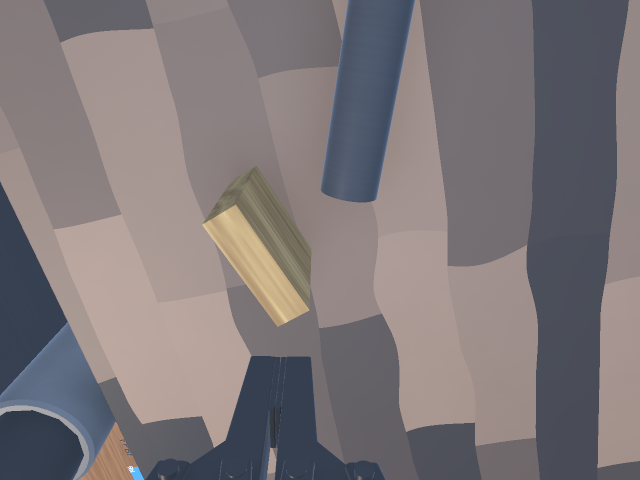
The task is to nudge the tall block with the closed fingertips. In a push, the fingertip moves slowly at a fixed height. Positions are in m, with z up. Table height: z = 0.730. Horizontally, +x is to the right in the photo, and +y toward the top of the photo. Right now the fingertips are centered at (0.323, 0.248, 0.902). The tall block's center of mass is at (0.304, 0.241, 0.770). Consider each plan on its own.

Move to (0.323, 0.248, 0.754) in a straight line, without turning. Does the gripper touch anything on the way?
Yes.

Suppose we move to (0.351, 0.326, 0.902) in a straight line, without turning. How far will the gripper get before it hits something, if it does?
All the way

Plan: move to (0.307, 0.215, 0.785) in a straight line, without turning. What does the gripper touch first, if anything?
The tall block

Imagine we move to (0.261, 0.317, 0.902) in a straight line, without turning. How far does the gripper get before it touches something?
All the way
